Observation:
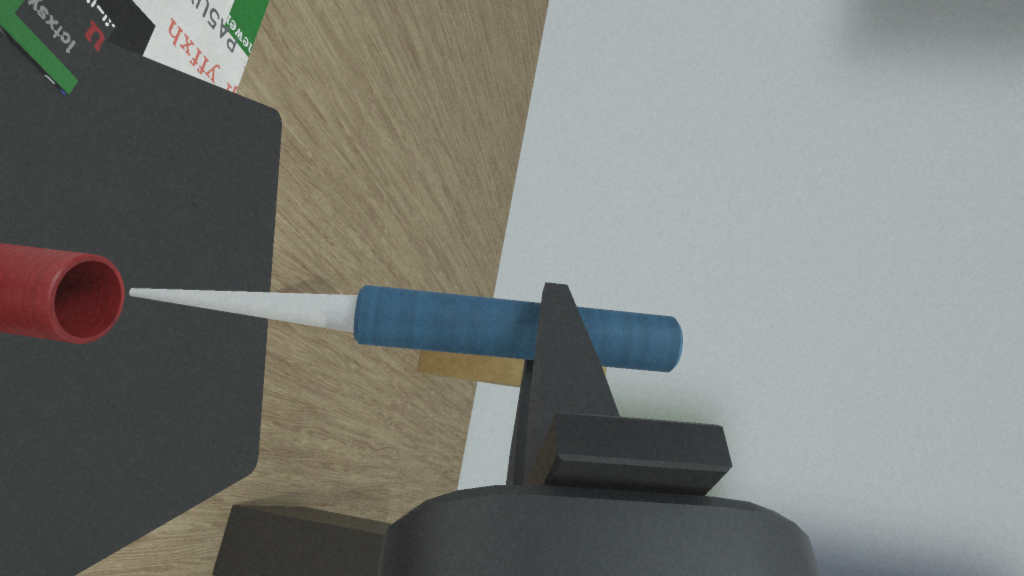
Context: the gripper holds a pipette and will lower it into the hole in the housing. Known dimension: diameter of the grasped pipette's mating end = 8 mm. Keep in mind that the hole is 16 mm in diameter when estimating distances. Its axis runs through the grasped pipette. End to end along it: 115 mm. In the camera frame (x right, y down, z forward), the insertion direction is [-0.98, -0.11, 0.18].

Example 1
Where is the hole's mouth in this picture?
[89, 299]
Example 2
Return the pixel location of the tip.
[131, 292]
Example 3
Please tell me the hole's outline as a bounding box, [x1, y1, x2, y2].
[54, 260, 121, 337]
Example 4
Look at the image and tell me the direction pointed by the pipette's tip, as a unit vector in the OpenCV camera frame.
[-0.99, -0.10, -0.12]
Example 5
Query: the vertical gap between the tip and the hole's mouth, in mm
8.7 mm
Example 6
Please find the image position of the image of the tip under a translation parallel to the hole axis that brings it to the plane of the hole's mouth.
[94, 287]
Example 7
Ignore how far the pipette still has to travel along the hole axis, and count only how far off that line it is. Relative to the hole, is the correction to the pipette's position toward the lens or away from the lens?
Toward the lens
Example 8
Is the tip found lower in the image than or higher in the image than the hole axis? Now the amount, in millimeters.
Higher, 2.6 mm
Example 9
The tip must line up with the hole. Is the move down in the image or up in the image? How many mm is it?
Down, 2.6 mm
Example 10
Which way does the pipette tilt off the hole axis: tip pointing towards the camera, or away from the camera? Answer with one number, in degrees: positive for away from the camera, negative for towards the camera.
-17
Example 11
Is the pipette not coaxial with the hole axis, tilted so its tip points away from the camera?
No
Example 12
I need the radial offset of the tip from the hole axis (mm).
2.7 mm
